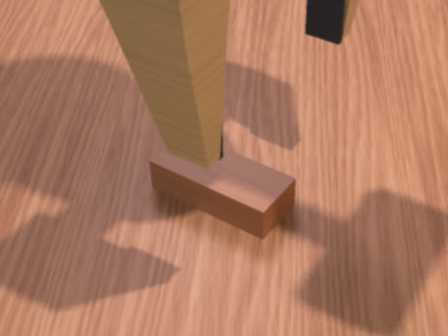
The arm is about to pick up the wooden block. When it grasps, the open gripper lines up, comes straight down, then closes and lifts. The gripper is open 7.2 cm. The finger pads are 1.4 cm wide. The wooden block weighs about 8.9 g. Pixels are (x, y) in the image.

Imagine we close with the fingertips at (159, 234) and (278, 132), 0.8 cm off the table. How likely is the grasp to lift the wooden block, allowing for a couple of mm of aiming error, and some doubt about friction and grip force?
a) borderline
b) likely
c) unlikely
b
